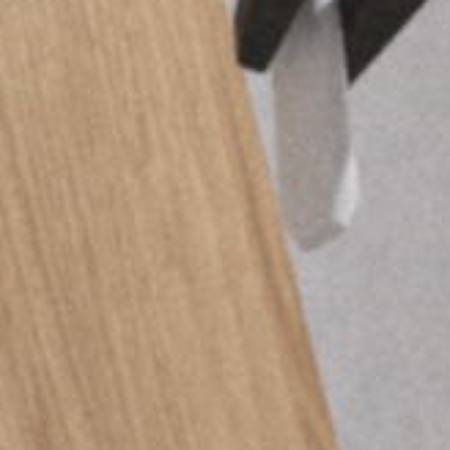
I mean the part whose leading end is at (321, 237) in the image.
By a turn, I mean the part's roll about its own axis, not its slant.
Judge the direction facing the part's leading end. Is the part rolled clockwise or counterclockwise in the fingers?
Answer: Clockwise
